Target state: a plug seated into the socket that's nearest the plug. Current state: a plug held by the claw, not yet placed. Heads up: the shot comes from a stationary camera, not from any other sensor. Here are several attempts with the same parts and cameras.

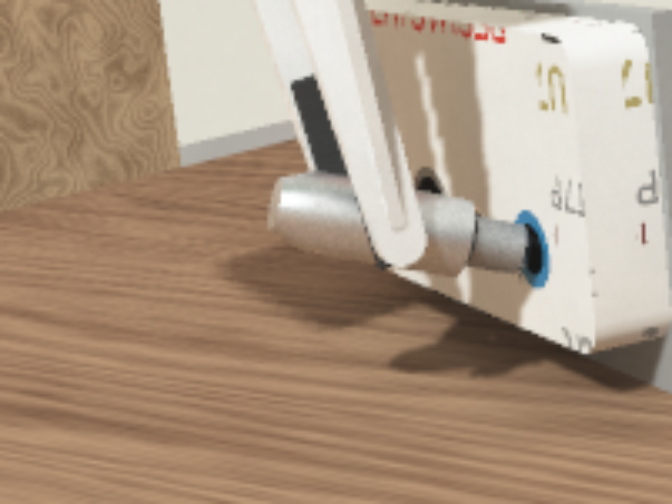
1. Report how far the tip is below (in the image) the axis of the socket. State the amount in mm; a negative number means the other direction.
0
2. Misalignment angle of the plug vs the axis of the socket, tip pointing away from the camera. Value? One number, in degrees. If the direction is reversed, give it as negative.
-5
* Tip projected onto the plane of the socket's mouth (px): (531, 249)
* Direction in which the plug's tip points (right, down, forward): [0.91, 0.19, 0.37]
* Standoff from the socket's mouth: 2 mm

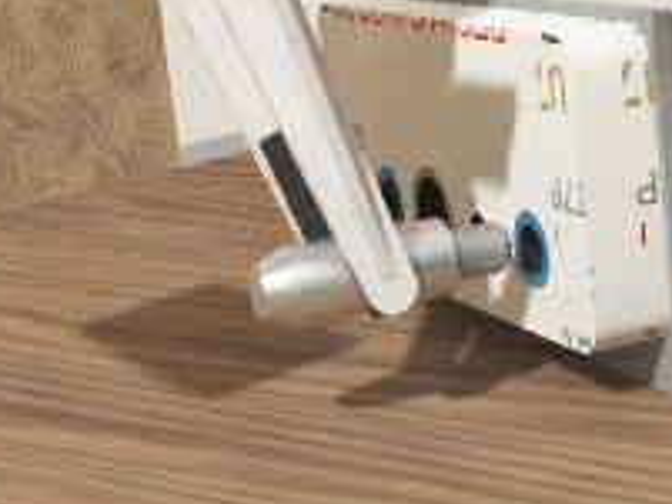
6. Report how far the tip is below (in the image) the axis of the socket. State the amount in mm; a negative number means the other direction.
-2
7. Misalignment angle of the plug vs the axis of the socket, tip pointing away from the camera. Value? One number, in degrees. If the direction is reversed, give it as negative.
0
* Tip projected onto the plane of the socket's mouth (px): (530, 239)
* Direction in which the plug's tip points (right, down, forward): [0.86, -0.16, 0.48]
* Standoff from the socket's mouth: 6 mm

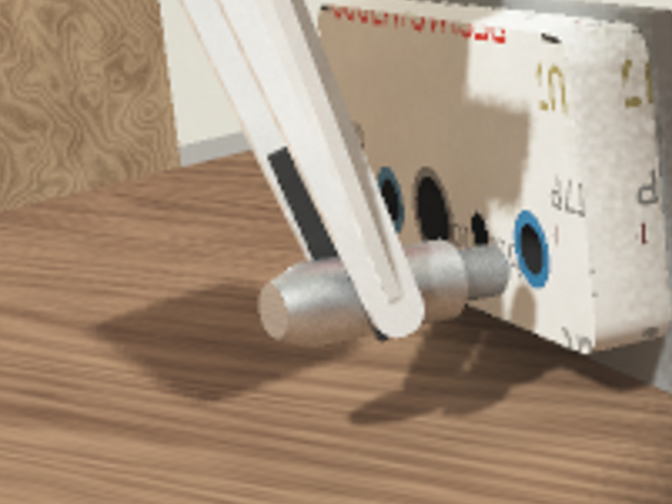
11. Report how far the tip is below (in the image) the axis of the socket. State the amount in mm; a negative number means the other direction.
3
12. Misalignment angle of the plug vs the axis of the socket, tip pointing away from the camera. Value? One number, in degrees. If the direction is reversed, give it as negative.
12
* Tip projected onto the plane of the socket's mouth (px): (536, 261)
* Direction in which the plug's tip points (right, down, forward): [0.75, -0.12, 0.66]
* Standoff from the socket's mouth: 9 mm

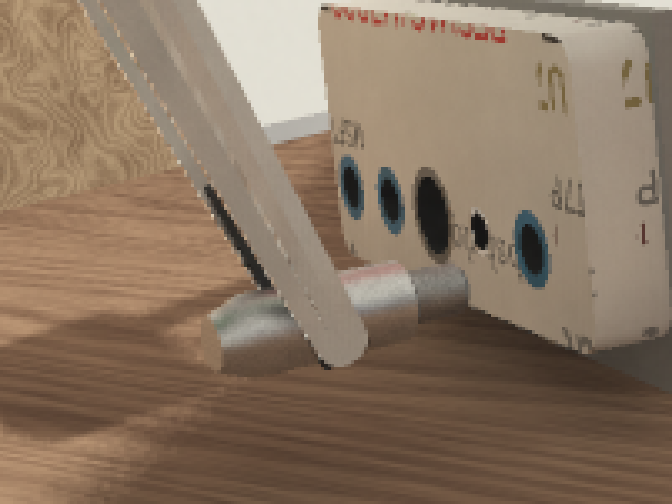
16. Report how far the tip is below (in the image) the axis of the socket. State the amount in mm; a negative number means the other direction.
5
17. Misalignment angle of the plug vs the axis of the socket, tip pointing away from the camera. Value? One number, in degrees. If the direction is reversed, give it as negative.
4
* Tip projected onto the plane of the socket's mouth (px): (549, 267)
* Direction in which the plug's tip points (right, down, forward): [0.82, -0.18, 0.55]
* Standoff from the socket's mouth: 20 mm

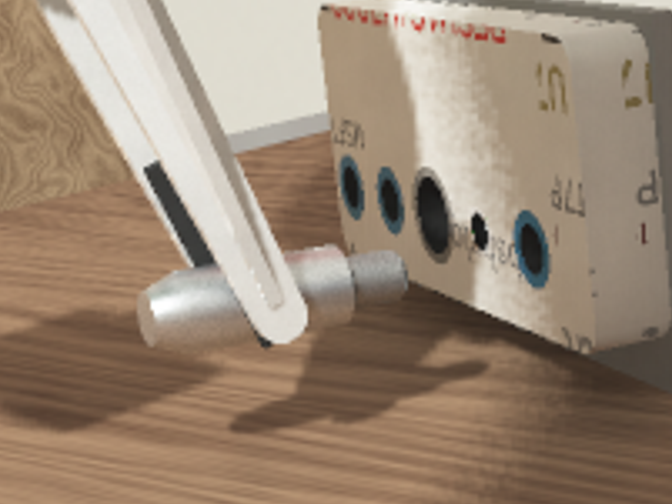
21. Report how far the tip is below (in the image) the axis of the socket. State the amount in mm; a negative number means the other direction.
0
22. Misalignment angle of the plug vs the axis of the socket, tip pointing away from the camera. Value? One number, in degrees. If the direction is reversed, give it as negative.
3
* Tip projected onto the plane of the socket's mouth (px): (523, 249)
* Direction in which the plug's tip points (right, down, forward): [0.83, -0.13, 0.54]
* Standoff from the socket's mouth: 28 mm

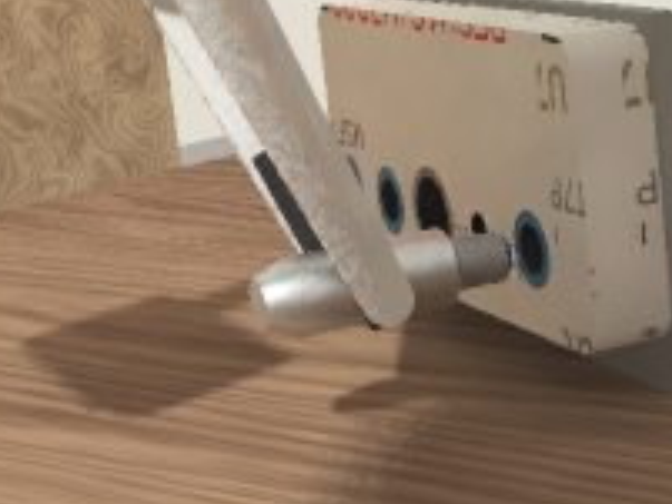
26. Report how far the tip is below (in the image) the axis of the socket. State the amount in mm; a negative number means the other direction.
0
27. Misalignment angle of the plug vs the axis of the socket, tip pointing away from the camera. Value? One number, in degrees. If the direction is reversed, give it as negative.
0
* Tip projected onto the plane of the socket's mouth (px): (531, 249)
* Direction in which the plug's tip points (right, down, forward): [0.86, -0.17, 0.48]
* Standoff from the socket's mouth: 6 mm
